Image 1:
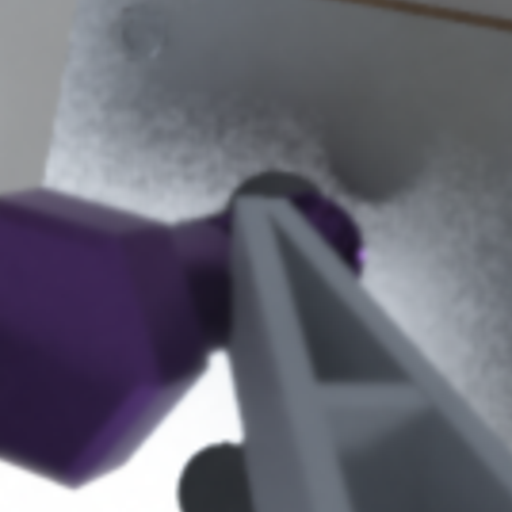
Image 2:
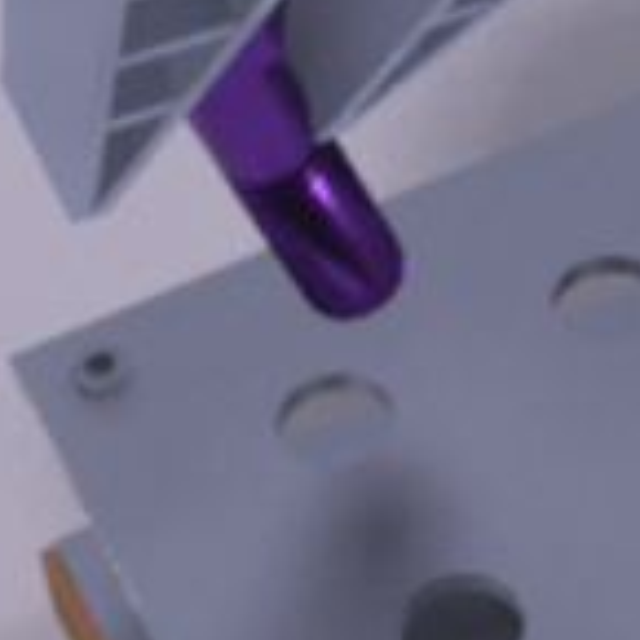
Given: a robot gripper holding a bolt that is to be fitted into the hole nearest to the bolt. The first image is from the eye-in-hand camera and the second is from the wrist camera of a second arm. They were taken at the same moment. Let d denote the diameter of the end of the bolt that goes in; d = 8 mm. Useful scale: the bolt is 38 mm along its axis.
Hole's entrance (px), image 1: (278,228)
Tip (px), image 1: (312,249)
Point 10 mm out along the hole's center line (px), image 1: (264,246)
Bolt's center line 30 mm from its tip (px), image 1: (103,317)
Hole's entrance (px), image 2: (335,419)
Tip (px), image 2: (355,275)
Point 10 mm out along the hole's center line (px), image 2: (321,329)
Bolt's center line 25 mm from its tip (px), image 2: (232,83)
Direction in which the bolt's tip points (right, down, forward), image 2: [0.27, 0.61, 0.75]
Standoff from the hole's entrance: 13 mm
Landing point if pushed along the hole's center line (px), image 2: (372,392)
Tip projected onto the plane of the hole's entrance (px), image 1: (325,225)
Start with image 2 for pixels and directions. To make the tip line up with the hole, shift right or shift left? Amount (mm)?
Left, 3 mm
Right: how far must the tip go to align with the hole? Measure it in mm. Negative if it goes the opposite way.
-3
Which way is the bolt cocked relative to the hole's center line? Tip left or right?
Right
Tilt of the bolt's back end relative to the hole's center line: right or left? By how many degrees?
Left, 15°
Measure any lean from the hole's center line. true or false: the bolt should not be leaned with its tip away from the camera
true
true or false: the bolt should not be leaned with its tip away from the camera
true
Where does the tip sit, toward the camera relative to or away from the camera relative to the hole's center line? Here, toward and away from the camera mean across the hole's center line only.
Away
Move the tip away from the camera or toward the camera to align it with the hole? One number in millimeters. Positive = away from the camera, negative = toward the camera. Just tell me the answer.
-2
